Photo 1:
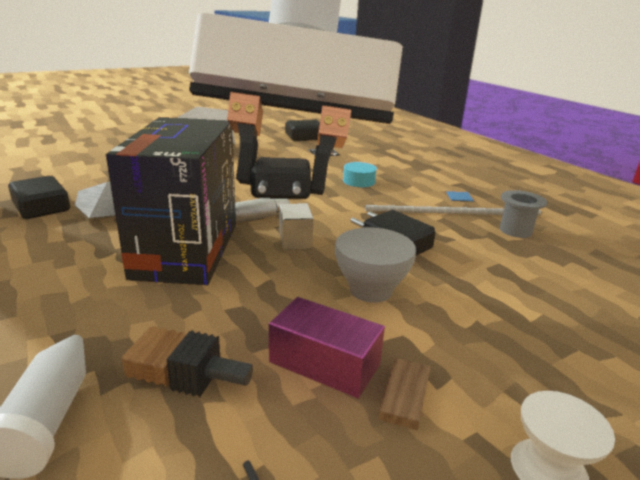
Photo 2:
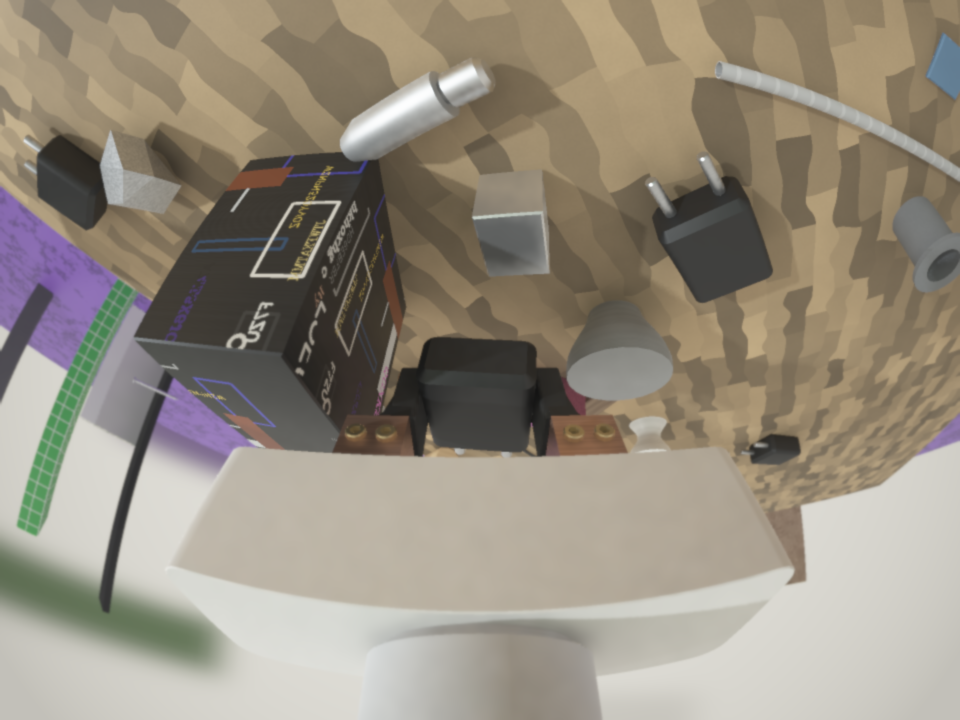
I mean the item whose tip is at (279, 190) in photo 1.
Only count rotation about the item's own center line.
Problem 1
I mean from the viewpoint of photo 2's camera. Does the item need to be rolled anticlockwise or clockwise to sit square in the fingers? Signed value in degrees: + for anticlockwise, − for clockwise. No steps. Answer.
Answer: 6
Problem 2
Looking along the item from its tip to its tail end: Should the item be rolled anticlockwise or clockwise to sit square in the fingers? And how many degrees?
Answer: clockwise, 6 degrees
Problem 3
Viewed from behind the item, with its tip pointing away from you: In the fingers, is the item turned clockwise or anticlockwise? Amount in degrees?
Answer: clockwise, 6 degrees
